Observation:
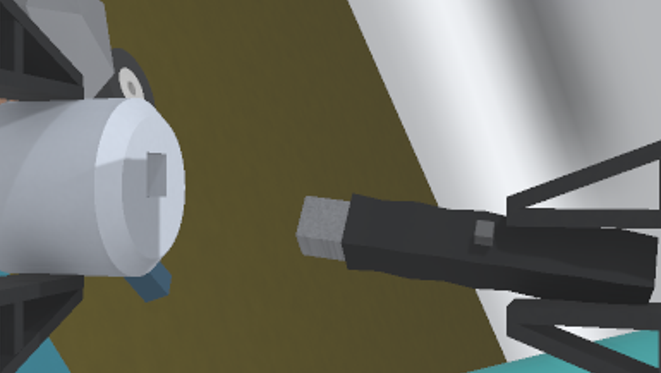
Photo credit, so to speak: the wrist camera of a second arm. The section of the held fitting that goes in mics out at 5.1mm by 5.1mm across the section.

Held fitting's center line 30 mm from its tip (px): [571, 263]
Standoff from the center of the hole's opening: 22.6 mm
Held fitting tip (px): [303, 225]
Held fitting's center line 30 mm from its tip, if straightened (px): [573, 228]
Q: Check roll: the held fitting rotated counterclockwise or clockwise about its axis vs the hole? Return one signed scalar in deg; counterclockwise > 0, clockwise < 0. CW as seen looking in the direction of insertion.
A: -29
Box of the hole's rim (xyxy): [146, 152, 166, 197]
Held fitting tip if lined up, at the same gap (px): [324, 174]
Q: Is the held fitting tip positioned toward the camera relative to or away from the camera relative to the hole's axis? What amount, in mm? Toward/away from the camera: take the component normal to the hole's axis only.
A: Toward, 8.2 mm
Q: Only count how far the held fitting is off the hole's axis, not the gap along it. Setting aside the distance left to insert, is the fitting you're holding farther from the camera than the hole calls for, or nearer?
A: Nearer
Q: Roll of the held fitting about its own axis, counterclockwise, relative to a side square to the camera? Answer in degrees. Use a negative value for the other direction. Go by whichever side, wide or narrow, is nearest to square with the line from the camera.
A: -25
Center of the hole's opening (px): [156, 175]
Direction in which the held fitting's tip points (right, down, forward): [-0.96, -0.13, 0.23]
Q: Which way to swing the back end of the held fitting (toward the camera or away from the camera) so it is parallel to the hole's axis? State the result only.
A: Toward
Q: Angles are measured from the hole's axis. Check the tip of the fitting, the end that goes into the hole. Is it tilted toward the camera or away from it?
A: Toward the camera
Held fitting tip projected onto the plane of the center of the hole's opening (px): [126, 223]
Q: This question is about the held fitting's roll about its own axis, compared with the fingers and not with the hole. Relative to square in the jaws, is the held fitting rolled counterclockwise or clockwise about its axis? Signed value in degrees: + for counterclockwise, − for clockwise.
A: -29
